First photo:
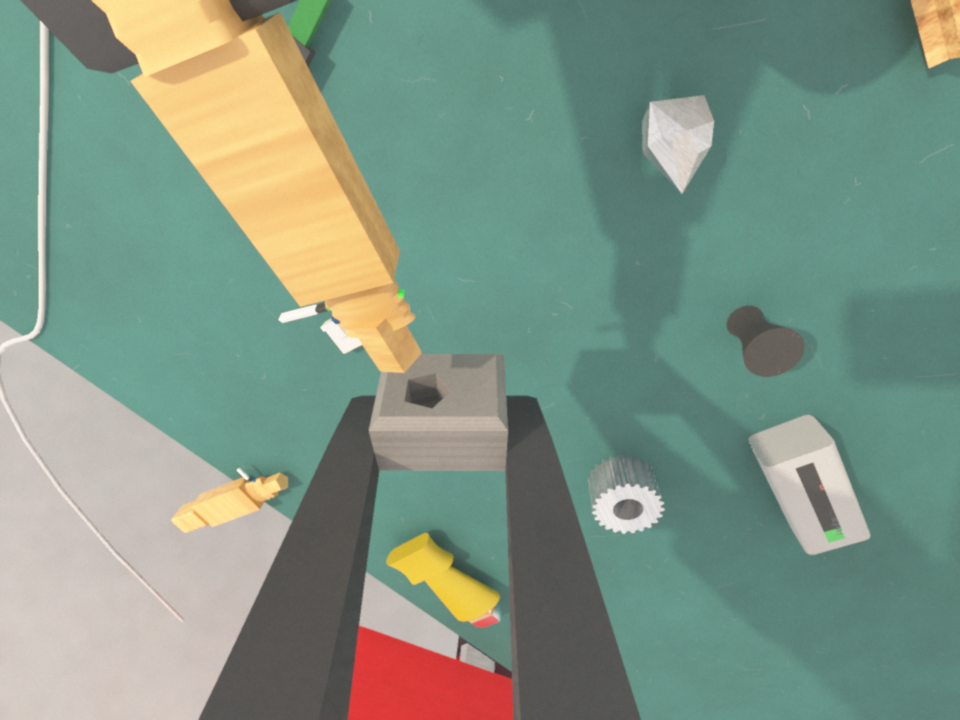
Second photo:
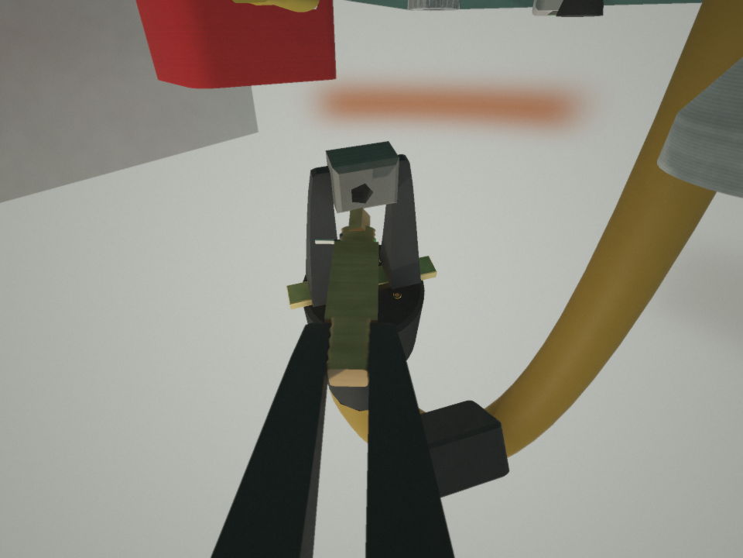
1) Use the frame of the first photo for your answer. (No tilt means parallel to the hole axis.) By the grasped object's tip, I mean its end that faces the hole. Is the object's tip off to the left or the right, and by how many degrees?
The right, 17°
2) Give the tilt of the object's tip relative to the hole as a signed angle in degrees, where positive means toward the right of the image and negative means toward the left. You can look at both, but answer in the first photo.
+17°
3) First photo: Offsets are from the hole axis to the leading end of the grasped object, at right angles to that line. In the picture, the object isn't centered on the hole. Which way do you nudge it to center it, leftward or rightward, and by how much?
Rightward, 4.2 mm
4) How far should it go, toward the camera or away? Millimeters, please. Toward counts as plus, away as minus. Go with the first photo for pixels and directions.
-1.1 mm
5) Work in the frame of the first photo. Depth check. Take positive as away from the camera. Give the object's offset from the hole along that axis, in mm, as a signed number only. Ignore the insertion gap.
-1.1
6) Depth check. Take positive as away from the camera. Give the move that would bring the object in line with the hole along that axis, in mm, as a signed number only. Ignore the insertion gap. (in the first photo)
+1.1
